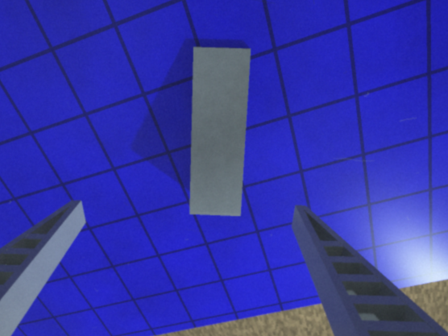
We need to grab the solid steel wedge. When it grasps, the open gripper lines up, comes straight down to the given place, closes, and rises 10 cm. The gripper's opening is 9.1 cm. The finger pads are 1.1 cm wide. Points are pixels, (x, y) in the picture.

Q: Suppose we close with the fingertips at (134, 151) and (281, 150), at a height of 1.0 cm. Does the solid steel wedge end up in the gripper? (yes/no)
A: yes
